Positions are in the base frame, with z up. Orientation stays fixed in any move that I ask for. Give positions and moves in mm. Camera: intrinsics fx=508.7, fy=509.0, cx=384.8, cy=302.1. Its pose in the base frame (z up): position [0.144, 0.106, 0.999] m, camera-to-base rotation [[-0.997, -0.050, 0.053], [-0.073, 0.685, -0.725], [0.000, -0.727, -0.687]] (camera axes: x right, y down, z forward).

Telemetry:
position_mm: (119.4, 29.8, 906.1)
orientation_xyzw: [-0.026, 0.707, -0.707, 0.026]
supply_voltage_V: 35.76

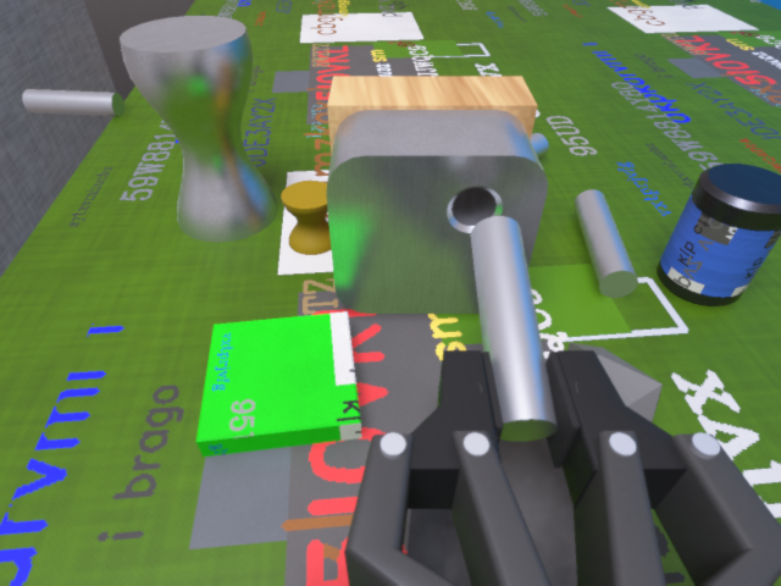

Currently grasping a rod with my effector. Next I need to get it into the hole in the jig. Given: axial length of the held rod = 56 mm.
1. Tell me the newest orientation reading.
[-0.026, 0.707, -0.707, 0.026]
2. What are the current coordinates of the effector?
(119.4, 29.8, 906.1)
